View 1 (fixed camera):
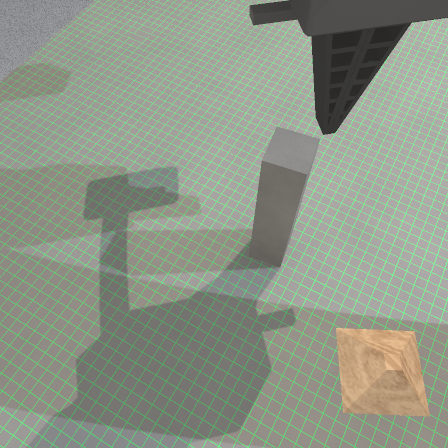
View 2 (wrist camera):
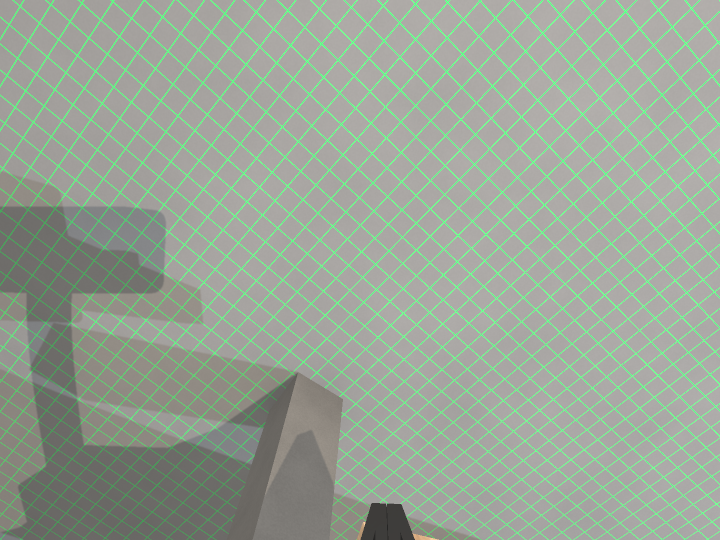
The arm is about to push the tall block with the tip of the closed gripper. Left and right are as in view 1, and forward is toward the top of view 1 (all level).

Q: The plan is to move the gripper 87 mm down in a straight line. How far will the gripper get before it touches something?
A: About 70 mm
